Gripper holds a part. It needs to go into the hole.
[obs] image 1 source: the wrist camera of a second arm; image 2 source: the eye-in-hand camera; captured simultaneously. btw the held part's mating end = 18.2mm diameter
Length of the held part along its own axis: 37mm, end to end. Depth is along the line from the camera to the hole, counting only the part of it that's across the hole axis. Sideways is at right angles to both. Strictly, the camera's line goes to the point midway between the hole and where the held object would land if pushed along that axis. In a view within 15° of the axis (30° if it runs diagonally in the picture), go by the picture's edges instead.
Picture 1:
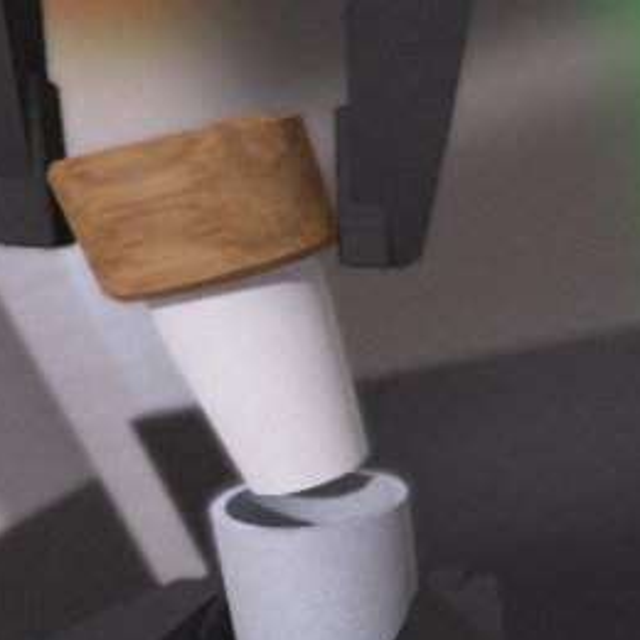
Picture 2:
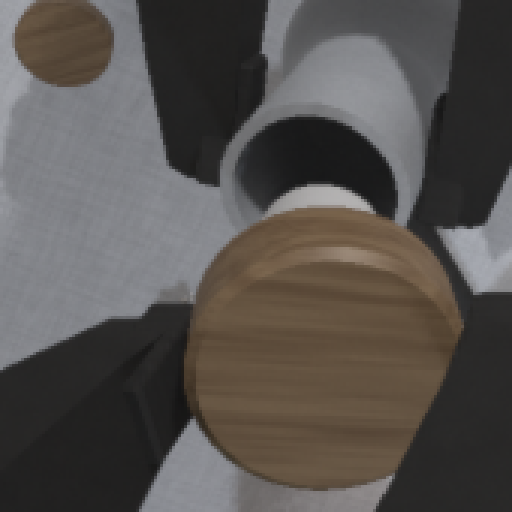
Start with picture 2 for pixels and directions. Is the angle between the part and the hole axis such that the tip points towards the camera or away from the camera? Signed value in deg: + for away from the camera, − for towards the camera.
7

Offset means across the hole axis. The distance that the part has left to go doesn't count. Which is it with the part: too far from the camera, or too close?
Too far from the camera, 4.6 mm.

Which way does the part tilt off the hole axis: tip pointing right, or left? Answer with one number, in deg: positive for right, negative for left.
-10

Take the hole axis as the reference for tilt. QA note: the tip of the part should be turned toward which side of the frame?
Right
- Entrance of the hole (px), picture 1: (311, 497)
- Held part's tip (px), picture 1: (310, 468)
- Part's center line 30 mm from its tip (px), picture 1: (204, 208)
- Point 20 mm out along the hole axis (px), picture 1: (282, 321)
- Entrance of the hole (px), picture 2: (316, 192)
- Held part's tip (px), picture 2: (322, 241)
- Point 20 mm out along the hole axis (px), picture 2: (277, 255)
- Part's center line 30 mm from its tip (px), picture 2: (330, 345)
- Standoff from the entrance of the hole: 1.7 mm
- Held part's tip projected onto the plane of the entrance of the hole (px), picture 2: (324, 236)
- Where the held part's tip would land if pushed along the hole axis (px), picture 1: (312, 482)

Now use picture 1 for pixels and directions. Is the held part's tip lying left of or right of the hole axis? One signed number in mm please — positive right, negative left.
0.4

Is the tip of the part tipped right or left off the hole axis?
Right

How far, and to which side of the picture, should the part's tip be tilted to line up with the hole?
12° to the left
